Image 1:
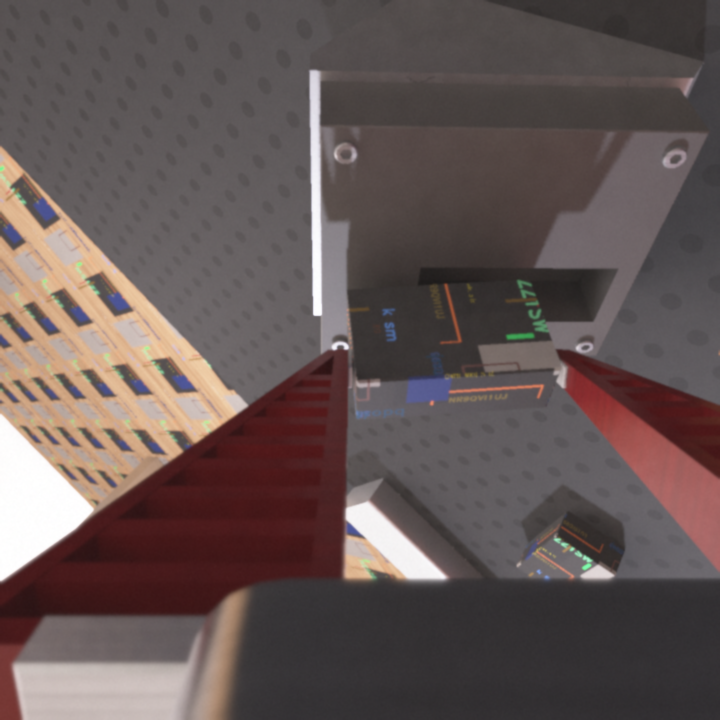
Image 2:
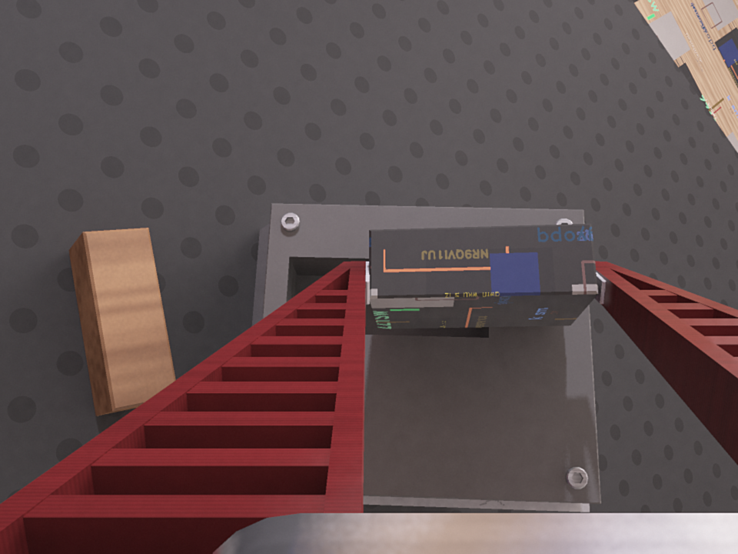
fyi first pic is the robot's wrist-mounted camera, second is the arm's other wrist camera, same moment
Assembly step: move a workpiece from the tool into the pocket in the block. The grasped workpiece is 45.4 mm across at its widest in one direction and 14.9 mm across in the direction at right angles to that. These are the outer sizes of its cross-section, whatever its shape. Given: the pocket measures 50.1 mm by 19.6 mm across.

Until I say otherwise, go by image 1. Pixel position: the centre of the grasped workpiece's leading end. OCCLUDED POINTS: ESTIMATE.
(435, 304)
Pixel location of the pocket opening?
(511, 296)
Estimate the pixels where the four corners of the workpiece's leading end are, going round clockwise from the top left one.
(348, 289), (526, 279), (515, 317), (348, 327)
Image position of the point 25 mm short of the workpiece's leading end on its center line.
(453, 381)
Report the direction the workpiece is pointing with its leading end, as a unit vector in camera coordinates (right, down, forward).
[-0.08, -0.77, 0.63]
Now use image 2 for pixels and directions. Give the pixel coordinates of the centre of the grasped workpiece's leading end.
(472, 297)
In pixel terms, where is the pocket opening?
(387, 296)
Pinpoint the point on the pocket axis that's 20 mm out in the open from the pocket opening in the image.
(386, 272)
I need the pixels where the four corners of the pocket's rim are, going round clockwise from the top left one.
(289, 256), (487, 261), (488, 337), (284, 332)
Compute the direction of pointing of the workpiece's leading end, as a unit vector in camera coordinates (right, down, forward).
[0.08, 0.29, 0.95]
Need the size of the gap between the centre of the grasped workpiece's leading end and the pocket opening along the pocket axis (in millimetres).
4.0 mm
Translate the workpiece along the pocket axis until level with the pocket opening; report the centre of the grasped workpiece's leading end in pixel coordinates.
(470, 301)
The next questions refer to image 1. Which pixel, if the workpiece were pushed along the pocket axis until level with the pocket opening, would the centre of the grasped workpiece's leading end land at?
(433, 293)
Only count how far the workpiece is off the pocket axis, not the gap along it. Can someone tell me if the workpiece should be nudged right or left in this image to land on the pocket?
It should be nudged right.
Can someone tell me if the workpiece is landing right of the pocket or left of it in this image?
It's landing left of it.
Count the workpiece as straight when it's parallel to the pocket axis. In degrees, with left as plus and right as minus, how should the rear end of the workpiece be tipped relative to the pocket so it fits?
+3°
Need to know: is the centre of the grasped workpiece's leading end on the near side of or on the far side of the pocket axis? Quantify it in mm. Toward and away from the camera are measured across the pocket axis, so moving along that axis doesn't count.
Near side, 7.3 mm
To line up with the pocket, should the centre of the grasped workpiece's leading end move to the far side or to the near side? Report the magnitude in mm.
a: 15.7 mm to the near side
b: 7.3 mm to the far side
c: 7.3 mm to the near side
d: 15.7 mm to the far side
b
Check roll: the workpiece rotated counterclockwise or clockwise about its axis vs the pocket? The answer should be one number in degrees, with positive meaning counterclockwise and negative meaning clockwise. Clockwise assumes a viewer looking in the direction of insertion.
2
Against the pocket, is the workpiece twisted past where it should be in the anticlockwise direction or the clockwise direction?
anticlockwise
